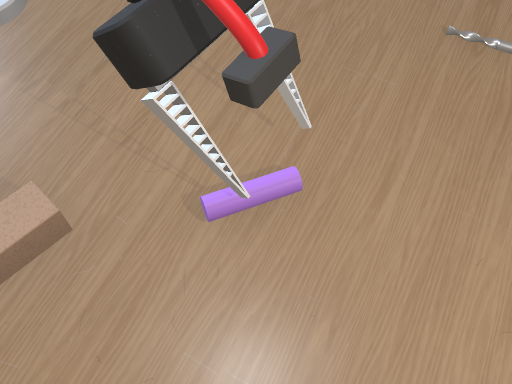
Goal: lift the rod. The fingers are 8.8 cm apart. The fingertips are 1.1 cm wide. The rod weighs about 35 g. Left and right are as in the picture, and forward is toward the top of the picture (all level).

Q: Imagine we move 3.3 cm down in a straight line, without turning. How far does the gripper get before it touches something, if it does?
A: About 1.6 cm
